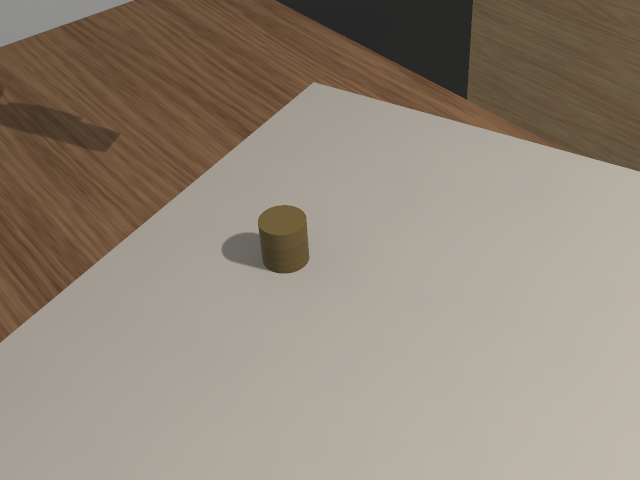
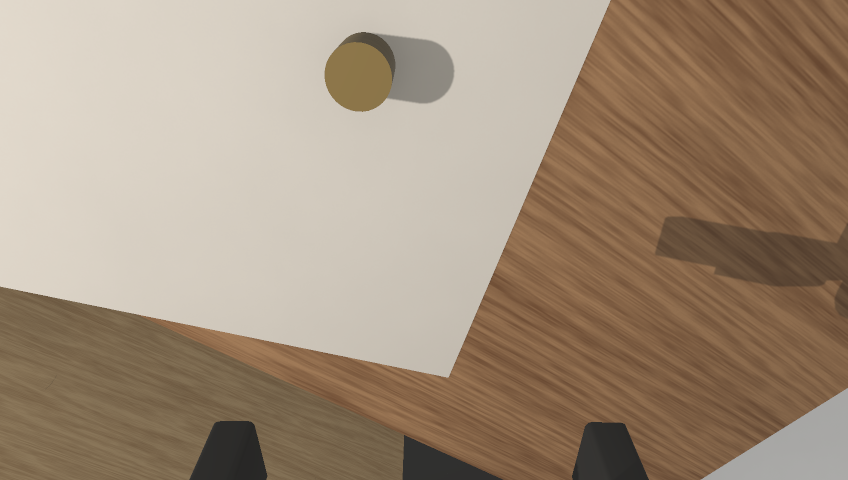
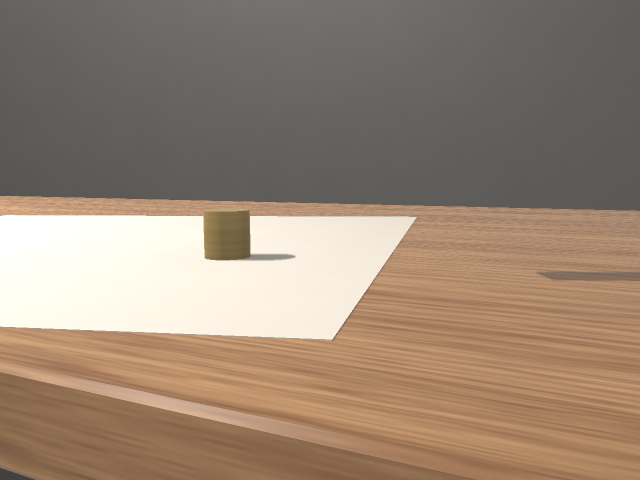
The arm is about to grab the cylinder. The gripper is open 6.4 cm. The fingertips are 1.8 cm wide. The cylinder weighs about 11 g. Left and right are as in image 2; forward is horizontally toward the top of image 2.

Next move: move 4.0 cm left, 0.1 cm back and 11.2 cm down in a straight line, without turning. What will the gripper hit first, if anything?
Nothing
